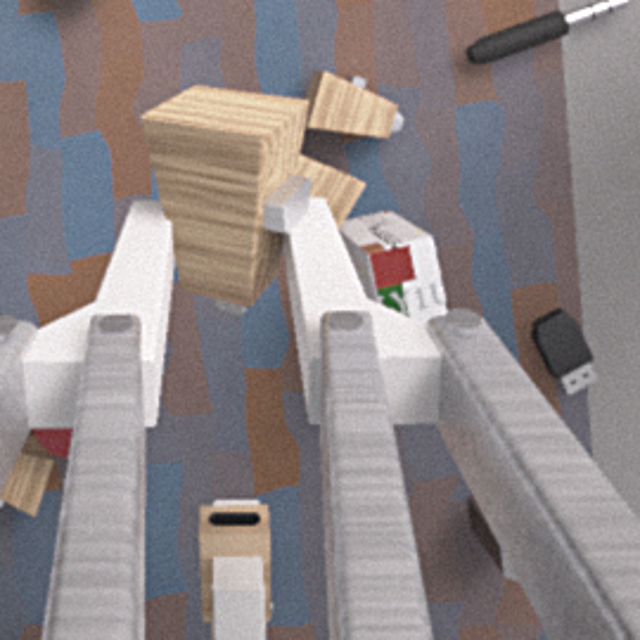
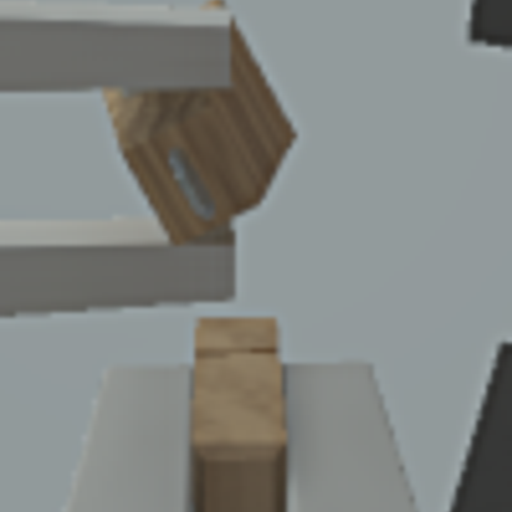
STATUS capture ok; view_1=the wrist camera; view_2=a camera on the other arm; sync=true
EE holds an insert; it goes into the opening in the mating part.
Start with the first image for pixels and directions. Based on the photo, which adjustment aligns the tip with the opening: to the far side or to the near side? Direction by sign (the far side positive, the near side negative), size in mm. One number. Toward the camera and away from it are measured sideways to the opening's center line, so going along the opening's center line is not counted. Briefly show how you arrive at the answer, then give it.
The first image: tip at [230, 310], opening at [234, 518]
The second image: tip at [190, 195], opening at [238, 392]
Let g be the gap along the axis, d the offset away from the first image's camera, and s the offset to the right in the first image
s ≈ 0.0 mm
In the first image it looks 33.4 mm out along the axis: 0.71 g + 0.7 d = 33.4
In the second image it looks -5.1 mm across the axis (right is positive): 1.0 d = -5.1
Solving: g = 52.1 mm, d = -5.1 mm
Answer: 5.1
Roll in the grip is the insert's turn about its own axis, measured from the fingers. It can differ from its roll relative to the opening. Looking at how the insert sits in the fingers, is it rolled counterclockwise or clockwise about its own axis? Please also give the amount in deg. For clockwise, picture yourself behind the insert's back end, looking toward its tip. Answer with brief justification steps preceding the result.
Across its tip, its midline runs from [218, 307] to [242, 313]
Square in the fingers, that would run from [216, 310] to [244, 310]
So it's rolled about 27° clockwise
Answer: 27° clockwise
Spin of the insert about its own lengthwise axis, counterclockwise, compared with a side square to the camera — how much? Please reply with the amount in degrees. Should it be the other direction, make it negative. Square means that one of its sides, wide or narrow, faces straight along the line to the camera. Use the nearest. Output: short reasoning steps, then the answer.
Across its tip, its midline runs from [218, 307] to [242, 313]
Square to the camera, that would run from [216, 310] to [244, 310]
So it's rolled about 27° clockwise
Answer: -27
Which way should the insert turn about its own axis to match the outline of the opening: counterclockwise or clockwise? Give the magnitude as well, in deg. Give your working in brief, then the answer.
Across its tip, its midline runs from [218, 307] to [242, 313]
Matched to the opening, that would run from [216, 310] to [244, 310]
So it's rolled about 27° clockwise
Answer: 27° counterclockwise
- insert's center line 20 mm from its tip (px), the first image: [228, 210]
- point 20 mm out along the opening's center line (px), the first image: [232, 437]
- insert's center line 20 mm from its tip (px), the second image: [193, 142]
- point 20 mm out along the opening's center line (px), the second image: [236, 302]
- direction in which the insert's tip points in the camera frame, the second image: [-0.01, 0.26, -0.97]
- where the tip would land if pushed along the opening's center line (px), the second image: [180, 393]
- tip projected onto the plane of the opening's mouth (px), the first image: [234, 538]
